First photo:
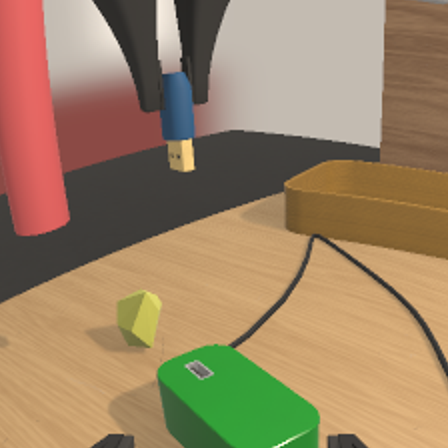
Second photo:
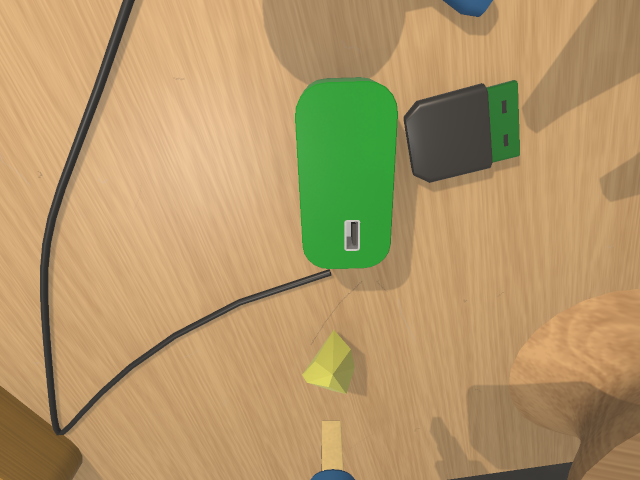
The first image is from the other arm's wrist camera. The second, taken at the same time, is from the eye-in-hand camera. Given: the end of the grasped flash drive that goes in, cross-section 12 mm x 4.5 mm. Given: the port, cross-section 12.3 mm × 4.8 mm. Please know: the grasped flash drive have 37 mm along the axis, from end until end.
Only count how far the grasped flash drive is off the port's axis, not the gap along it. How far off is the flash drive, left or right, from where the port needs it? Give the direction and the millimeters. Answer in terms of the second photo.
11.4 mm left
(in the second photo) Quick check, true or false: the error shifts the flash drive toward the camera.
False
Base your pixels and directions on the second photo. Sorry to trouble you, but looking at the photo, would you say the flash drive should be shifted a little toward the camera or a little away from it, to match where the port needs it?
toward
